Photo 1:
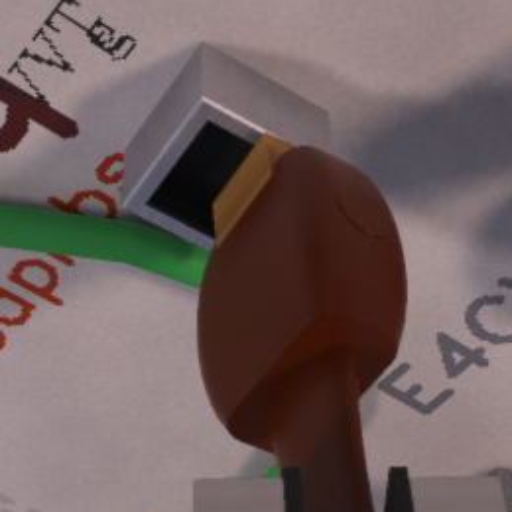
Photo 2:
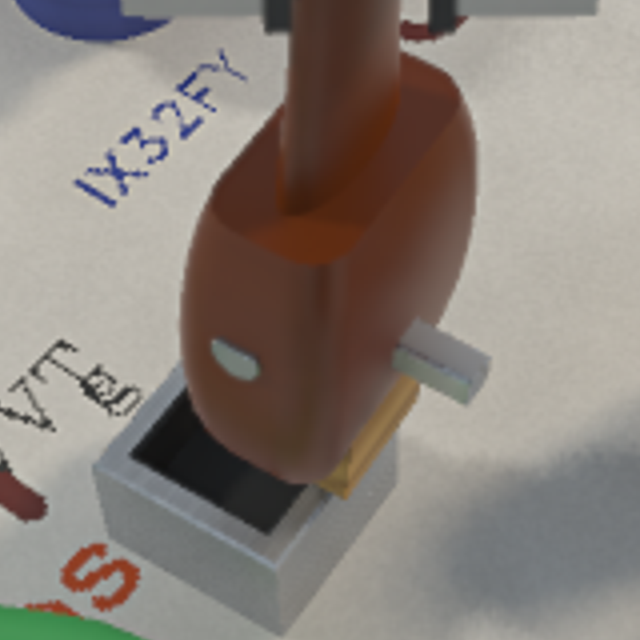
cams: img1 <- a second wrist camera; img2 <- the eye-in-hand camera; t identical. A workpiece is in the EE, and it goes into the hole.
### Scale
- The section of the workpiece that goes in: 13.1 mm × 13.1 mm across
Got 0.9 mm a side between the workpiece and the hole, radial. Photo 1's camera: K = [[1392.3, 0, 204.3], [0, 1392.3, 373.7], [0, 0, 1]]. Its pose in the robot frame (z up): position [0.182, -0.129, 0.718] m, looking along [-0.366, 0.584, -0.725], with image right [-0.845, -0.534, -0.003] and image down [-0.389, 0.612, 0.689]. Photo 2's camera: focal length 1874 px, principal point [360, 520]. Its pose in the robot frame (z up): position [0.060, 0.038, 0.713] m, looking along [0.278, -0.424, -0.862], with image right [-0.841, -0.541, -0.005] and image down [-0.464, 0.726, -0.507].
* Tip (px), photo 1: [279, 184]
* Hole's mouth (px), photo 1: [226, 189]
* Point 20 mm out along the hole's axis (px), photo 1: [227, 285]
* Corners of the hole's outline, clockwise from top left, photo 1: [209, 124], [303, 175], [242, 249], [150, 203]
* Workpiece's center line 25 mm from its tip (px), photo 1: [298, 310]
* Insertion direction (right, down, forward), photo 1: [0.00, -0.69, 0.72]
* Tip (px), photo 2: [322, 420]
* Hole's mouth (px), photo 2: [246, 434]
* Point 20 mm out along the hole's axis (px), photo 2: [232, 304]
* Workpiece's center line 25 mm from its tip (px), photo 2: [331, 256]
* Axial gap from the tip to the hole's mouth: 0.6 mm
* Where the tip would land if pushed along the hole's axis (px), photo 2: [322, 424]
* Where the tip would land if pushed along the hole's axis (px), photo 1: [279, 182]
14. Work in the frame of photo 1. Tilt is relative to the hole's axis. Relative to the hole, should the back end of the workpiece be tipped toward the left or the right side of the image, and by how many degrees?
Toward the left side, 3 degrees
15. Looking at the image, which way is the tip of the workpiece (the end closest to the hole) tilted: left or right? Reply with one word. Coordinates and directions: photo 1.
left
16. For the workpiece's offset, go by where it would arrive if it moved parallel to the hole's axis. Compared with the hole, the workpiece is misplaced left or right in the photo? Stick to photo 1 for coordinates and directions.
Right
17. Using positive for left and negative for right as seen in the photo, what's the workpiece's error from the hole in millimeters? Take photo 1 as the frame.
-7.2 mm
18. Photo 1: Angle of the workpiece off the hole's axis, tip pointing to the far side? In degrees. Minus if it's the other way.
-1
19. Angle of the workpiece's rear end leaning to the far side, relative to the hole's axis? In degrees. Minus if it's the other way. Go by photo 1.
1
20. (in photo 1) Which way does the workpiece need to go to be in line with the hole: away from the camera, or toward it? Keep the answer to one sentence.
It needs to go away from the camera.
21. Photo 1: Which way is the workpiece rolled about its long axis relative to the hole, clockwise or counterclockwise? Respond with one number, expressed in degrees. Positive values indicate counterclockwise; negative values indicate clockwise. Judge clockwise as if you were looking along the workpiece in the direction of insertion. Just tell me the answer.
2
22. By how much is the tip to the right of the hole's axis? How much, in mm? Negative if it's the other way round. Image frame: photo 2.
7.2
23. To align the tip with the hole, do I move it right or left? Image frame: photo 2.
Left
